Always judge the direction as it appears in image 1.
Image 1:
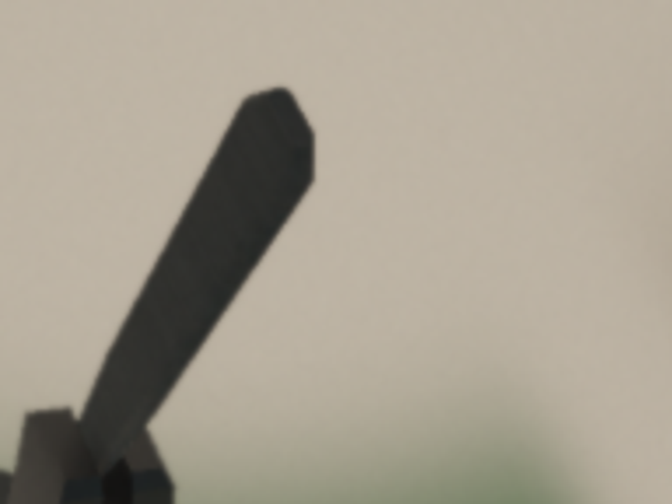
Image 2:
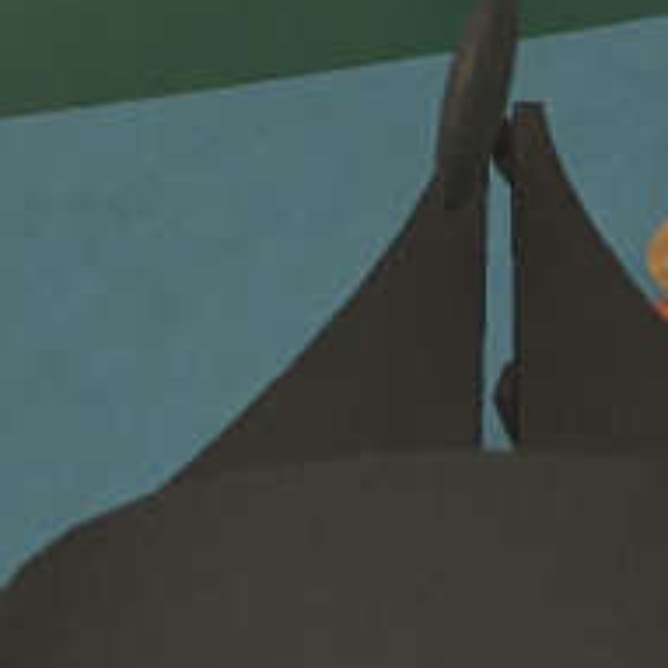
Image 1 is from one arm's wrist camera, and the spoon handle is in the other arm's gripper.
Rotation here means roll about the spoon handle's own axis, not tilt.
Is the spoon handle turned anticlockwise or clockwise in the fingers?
Anticlockwise
